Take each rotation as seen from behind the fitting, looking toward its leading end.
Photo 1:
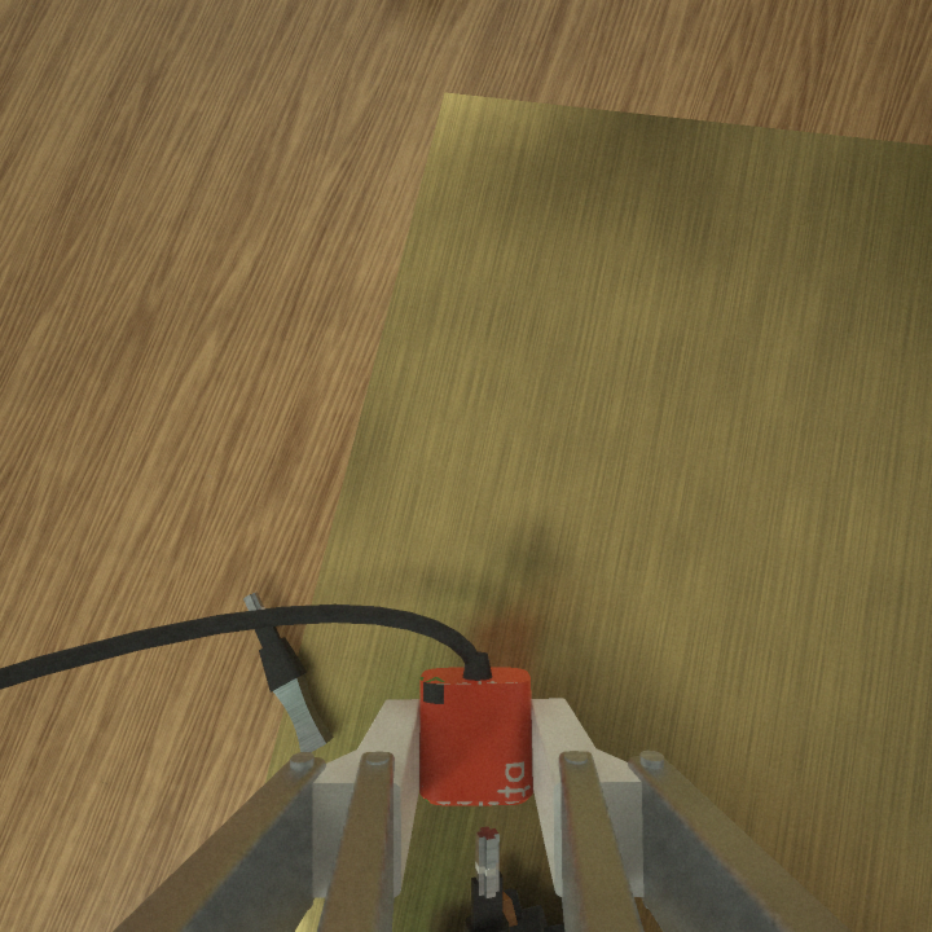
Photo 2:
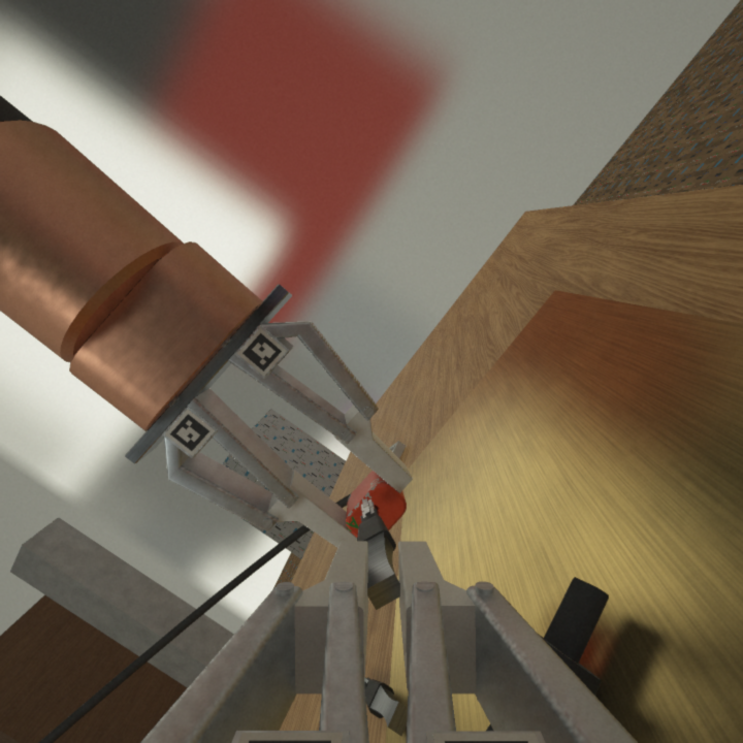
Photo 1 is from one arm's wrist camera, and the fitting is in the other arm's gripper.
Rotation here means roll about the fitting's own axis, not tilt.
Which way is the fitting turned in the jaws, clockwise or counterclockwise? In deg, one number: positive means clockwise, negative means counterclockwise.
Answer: -27
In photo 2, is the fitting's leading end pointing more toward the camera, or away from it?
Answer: away
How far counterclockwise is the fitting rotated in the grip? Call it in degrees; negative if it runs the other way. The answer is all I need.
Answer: 27
